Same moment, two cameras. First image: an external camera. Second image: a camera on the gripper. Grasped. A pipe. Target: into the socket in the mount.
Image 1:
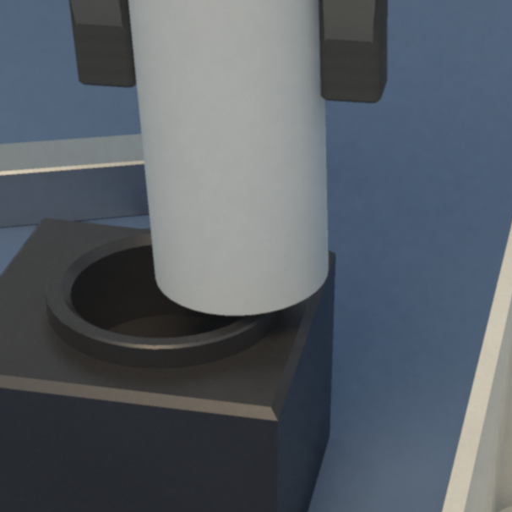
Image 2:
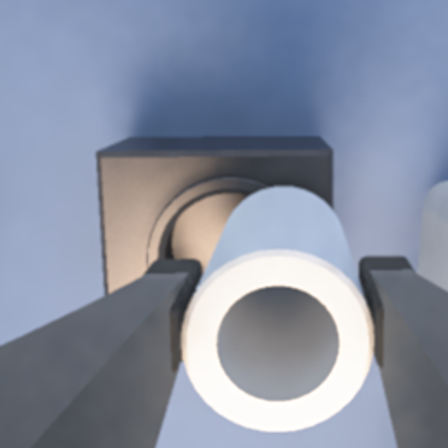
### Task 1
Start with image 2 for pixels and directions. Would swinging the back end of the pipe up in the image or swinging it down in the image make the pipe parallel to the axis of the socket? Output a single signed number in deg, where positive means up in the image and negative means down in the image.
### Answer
0

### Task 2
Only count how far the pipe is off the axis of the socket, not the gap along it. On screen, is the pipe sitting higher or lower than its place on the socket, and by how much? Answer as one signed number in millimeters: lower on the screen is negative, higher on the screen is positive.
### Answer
+3.4 mm

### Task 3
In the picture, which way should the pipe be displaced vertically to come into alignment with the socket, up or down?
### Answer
Down

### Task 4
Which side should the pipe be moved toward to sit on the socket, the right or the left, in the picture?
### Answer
left

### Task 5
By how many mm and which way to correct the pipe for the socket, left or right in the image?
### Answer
12.7 mm left

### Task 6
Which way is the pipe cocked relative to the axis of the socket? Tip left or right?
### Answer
right
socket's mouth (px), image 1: [166, 282]
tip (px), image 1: [242, 269]
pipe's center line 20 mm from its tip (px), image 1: [236, 165]
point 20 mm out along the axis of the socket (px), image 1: [161, 178]
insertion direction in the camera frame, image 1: [-0.07, 0.84, 0.54]
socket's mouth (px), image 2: [231, 260]
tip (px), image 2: [283, 247]
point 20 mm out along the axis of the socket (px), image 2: [227, 283]
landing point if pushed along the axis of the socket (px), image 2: [283, 245]
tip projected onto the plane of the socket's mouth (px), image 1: [242, 280]
